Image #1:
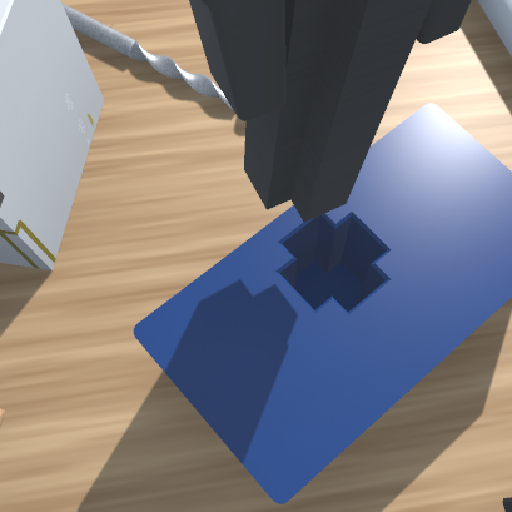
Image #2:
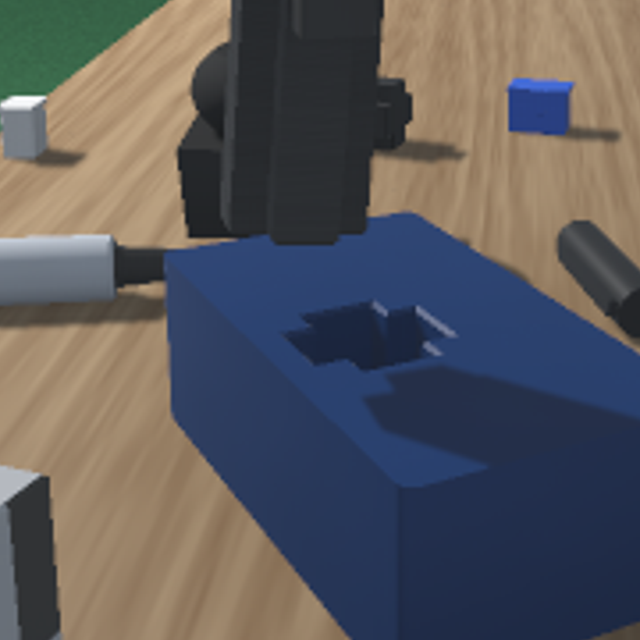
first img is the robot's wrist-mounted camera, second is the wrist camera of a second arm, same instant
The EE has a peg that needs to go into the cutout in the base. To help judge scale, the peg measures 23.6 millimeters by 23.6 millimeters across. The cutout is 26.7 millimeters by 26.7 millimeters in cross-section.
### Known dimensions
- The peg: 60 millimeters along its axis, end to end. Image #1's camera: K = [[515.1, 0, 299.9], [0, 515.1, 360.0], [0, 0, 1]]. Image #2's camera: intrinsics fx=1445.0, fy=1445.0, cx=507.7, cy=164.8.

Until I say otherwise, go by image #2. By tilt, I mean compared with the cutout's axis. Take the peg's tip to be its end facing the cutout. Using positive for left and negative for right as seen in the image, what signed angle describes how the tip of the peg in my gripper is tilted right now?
5°
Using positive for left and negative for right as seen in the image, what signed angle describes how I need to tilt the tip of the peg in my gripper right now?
-5°
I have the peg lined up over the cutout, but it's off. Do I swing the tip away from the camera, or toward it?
Away from the camera.
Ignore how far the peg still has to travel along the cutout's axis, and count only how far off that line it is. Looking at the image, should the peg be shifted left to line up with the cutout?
No
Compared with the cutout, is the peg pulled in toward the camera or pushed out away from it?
Pulled in
